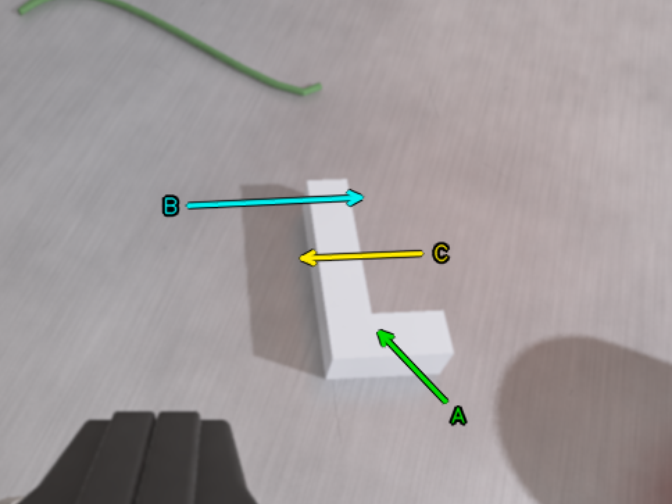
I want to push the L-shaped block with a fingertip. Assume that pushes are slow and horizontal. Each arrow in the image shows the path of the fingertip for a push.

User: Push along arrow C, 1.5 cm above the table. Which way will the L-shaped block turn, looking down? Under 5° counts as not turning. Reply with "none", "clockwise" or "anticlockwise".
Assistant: anticlockwise
